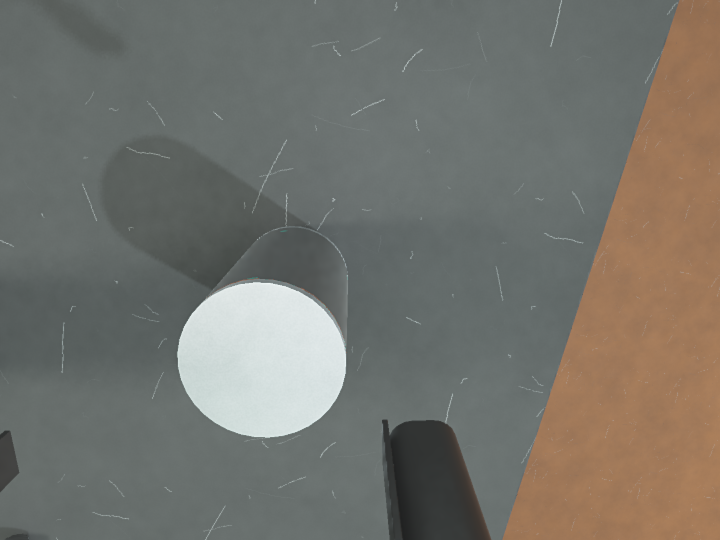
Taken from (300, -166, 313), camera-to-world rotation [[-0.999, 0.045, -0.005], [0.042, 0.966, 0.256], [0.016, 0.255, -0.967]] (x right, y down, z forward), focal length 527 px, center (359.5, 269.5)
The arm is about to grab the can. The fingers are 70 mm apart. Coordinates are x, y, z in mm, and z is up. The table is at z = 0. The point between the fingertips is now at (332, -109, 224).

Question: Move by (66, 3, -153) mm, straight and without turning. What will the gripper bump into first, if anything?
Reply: The can
